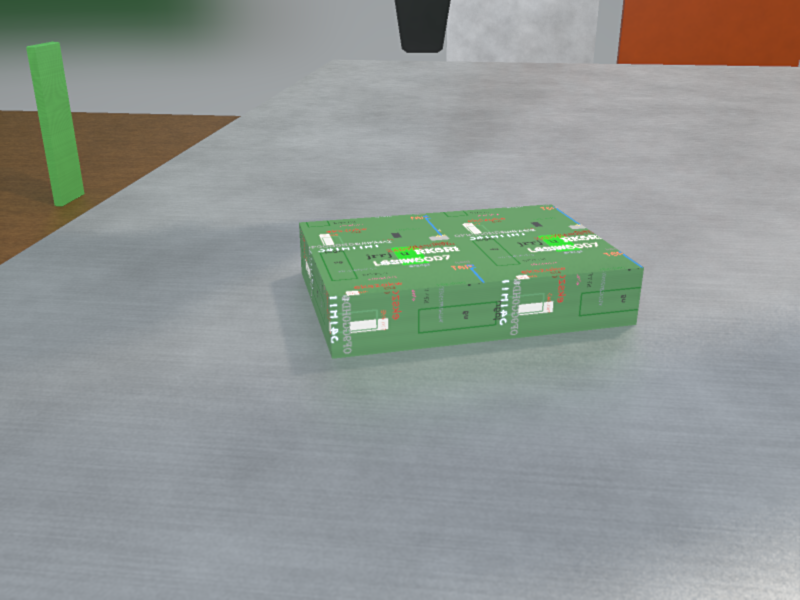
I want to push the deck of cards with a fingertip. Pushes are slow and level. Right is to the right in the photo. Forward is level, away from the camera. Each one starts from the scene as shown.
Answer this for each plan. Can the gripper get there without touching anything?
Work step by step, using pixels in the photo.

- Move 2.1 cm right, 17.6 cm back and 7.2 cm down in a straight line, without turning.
Path of the gripper's tip: (422, 52) to (517, 409)
Height above the table: 6.7 cm to -0.4 cm
After 12.9 cm, a finger hits the deck of cards at (454, 249).
Answer: No

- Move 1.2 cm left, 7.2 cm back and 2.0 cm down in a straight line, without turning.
Path of the gripper's tip: (422, 52) to (392, 131)
Height above the table: 6.7 cm to 4.7 cm
Nothing is in the way.
Answer: Yes

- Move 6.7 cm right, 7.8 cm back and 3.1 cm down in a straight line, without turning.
Path of the gripper's tip: (422, 52) to (613, 166)
Height above the table: 6.7 cm to 3.7 cm
Nothing is in the way.
Answer: Yes

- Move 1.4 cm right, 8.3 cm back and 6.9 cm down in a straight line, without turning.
Path of the gripper's tip: (422, 52) to (463, 271)
Height above the table: 6.7 cm to -0.2 cm
After 9.0 cm, a finger hits the deck of cards at (482, 209).
Answer: No

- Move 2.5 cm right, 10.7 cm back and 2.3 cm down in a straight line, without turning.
Path of the gripper's tip: (422, 52) to (509, 164)
Height above the table: 6.7 cm to 4.4 cm
Nothing is in the way.
Answer: Yes
